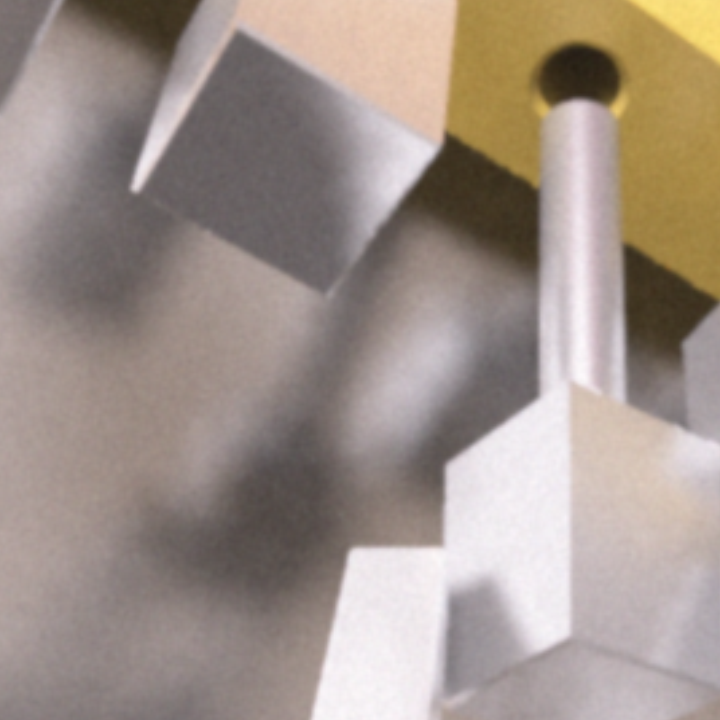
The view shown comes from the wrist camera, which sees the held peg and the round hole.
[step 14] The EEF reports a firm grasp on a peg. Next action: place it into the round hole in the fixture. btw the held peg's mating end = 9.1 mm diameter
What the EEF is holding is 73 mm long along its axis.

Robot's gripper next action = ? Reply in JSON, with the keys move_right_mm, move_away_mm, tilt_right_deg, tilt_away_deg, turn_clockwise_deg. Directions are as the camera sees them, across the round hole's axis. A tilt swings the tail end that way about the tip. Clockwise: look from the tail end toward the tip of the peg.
{"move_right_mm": 0.0, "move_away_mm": -0.7, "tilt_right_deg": 0, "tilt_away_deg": -17, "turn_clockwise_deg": 0}
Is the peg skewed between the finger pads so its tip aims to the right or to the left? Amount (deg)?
left, 1°
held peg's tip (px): (580, 121)
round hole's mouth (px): (579, 87)
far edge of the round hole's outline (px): (579, 124)
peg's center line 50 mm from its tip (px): (583, 499)
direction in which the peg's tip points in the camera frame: [-0.01, -0.91, 0.42]
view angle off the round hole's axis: 29°
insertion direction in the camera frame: [0.00, -0.74, 0.67]
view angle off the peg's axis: 48°
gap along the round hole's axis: 6.4 mm
